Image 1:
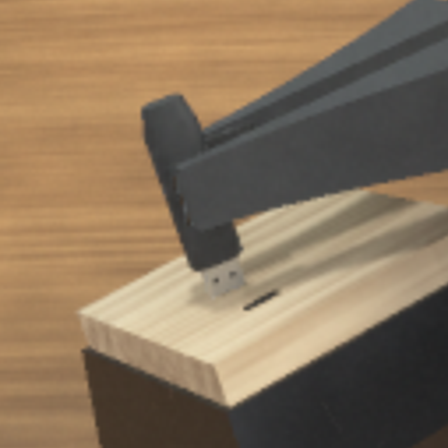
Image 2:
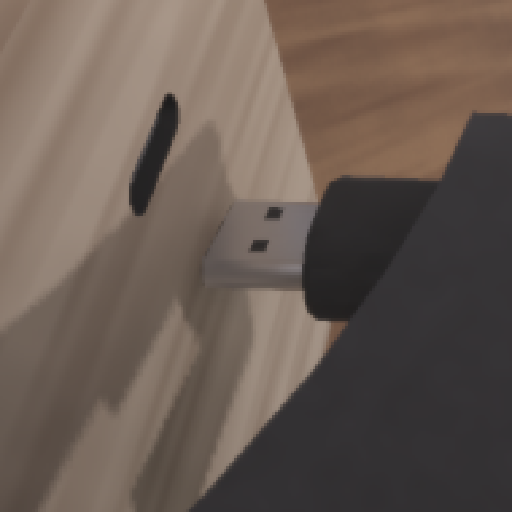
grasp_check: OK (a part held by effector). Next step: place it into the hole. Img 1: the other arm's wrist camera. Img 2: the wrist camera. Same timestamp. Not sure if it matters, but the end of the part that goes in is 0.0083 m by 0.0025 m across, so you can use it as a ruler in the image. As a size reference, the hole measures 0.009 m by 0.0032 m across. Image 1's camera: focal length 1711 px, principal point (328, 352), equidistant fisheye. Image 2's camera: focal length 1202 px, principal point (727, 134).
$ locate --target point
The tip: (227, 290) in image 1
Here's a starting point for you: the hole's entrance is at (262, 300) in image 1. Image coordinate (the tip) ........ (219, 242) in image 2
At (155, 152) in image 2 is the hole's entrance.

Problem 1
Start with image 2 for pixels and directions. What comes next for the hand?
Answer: Roll the part 15° counterclockwise, as seen from its back end. Shift the part 5.6 mm toward the top of the picture and 9.5 mm to the near side. Then guide it straight in.
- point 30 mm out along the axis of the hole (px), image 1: (215, 163)
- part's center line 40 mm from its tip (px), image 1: (164, 111)
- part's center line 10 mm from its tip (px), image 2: (367, 247)
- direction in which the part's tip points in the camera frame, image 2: [-1.00, -0.04, -0.07]
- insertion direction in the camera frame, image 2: [-1.00, -0.04, -0.07]
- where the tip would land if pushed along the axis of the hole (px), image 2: (204, 241)
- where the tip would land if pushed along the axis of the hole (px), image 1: (229, 294)
